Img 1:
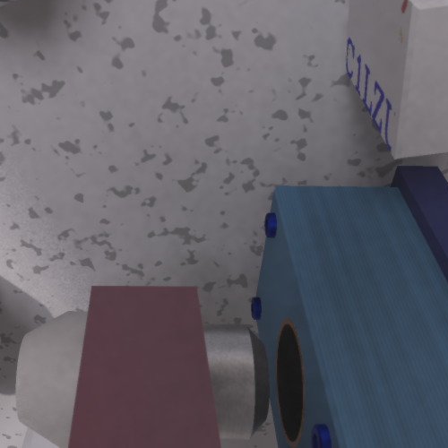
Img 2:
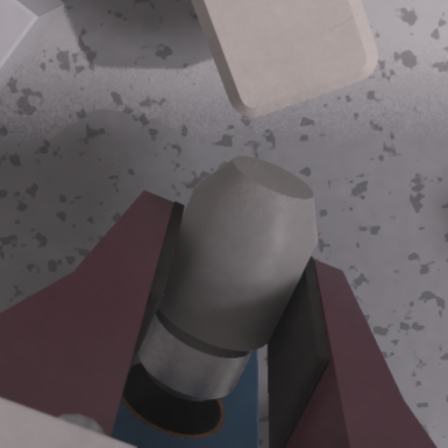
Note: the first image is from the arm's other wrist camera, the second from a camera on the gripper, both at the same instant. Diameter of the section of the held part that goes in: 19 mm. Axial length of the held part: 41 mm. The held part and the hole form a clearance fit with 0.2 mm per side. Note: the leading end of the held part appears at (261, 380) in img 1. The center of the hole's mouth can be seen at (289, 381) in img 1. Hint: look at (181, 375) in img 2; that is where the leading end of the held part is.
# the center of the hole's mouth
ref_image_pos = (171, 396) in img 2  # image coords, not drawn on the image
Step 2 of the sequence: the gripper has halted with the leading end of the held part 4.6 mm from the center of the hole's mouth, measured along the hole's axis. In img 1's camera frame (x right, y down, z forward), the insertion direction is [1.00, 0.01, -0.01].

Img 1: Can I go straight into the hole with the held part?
Yes. It's lined up and straight, so slide it straight in.
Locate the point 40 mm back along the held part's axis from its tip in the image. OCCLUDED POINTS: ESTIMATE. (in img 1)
(27, 377)
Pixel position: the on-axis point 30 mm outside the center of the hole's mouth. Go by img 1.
(113, 378)
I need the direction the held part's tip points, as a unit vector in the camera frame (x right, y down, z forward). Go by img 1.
[1.00, 0.01, -0.01]
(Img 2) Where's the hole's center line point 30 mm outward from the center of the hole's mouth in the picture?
(237, 254)
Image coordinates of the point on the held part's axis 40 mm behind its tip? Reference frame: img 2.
(272, 179)
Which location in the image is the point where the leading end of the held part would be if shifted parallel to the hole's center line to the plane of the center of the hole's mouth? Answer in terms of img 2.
(171, 396)
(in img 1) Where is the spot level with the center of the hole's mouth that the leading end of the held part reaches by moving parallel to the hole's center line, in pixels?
(289, 381)
